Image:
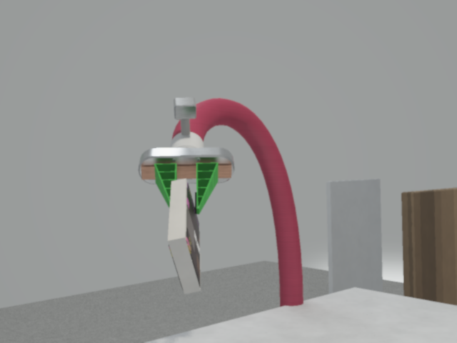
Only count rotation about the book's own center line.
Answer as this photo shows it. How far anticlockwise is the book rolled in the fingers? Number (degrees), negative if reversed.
12

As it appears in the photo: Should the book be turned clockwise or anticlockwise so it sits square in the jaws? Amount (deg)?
clockwise, 12°

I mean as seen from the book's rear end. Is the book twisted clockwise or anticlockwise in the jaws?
clockwise

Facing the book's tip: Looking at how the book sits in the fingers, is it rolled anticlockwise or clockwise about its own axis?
anticlockwise
